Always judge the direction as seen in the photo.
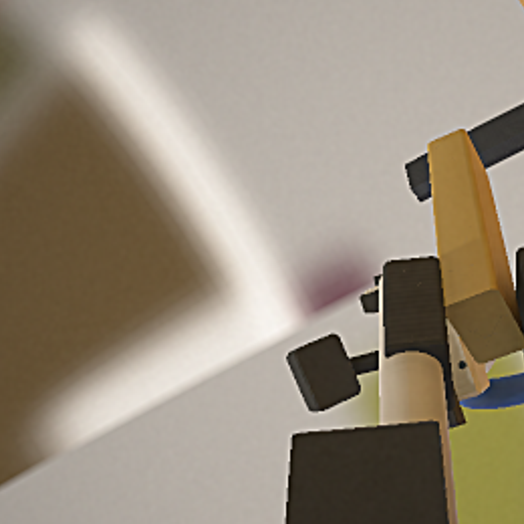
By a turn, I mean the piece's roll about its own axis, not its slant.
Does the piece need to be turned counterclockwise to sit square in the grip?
no

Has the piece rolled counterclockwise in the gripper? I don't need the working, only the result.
yes
